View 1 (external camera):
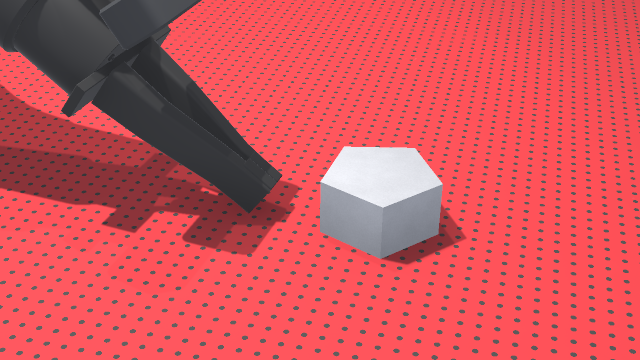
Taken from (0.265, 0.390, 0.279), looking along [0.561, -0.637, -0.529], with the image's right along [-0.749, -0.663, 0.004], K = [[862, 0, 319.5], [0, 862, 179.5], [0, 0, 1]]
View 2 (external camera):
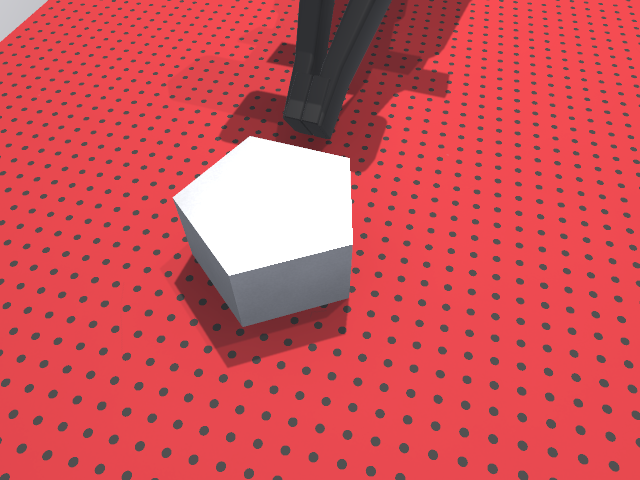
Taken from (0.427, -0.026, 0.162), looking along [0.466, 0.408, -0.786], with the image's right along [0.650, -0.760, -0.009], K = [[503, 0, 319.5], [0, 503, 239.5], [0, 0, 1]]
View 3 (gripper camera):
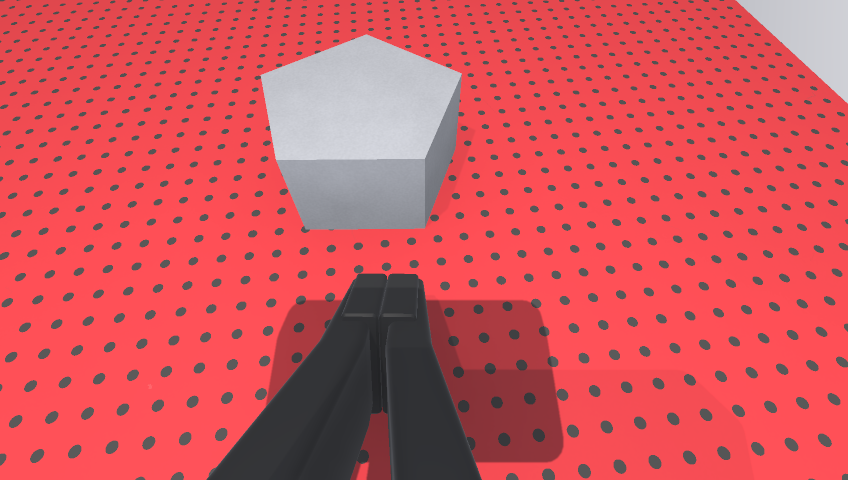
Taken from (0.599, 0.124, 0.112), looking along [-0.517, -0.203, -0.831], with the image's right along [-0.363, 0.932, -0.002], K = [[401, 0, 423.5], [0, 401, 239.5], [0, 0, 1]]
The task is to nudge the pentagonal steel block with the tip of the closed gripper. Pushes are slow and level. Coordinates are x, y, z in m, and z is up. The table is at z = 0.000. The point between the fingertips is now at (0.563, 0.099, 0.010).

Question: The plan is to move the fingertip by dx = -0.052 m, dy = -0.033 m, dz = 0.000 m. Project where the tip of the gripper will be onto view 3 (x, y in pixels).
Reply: (364, 156)

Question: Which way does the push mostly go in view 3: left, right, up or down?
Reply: up

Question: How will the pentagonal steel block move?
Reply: It slides along with almost no turn.
